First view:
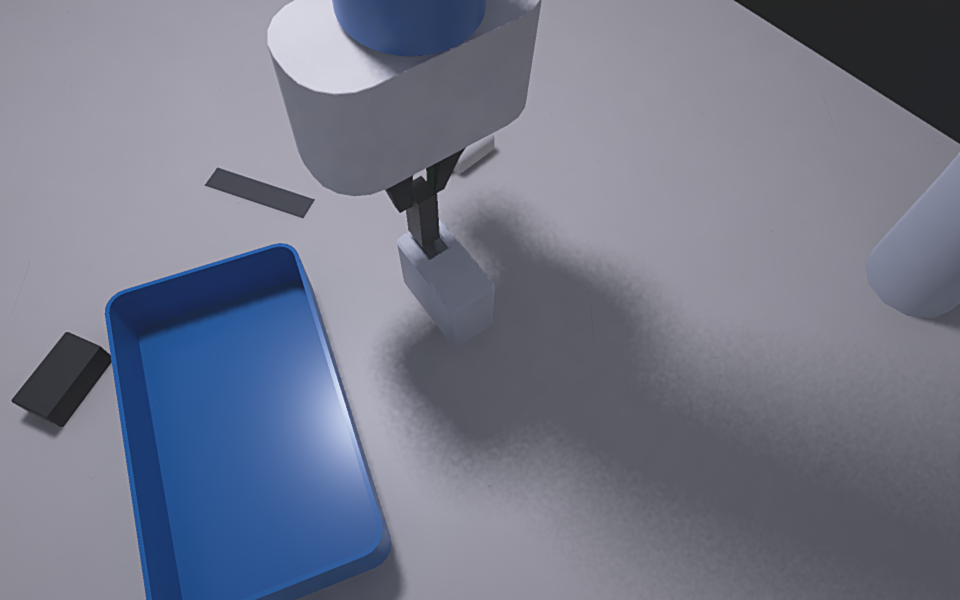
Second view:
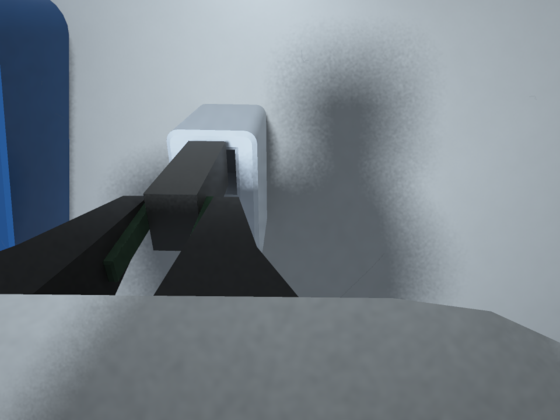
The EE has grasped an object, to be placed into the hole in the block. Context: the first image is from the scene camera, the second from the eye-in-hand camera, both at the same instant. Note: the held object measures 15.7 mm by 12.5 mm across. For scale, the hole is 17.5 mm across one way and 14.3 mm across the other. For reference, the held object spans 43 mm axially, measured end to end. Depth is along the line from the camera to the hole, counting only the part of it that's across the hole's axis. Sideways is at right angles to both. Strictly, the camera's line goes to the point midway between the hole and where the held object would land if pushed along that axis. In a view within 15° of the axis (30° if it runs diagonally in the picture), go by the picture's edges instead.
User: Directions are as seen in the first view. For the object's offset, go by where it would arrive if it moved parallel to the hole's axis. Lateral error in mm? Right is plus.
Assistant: -3.7 mm

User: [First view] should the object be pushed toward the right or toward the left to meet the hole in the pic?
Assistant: toward the right

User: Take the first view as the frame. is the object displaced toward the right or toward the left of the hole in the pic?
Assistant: toward the left

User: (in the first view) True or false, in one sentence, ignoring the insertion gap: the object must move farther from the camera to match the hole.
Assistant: False, it must not move farther from the camera.

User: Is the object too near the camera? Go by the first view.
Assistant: No

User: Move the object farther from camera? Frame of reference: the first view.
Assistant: No
